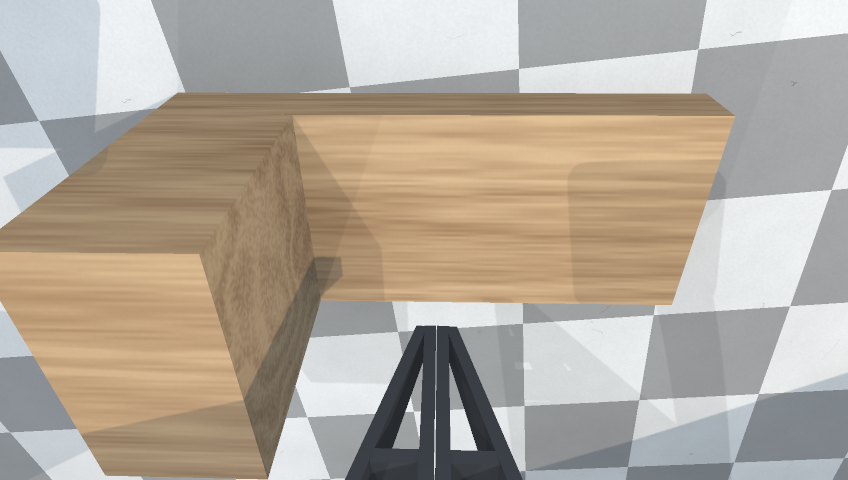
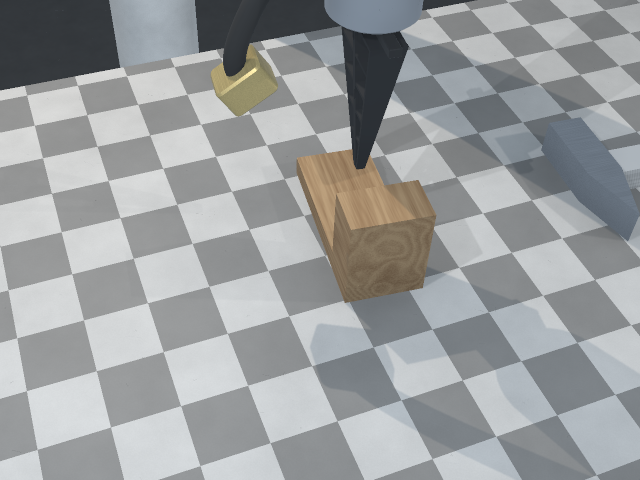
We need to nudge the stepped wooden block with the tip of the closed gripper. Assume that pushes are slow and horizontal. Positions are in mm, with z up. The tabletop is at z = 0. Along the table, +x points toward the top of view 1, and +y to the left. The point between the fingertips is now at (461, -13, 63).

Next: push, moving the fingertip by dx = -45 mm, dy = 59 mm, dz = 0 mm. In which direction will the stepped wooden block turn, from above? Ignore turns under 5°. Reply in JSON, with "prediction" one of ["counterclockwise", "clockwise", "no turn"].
{"prediction": "clockwise"}

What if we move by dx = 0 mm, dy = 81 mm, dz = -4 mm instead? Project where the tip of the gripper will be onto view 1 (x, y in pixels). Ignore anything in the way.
(45, 314)

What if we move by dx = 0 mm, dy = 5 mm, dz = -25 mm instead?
(414, 260)
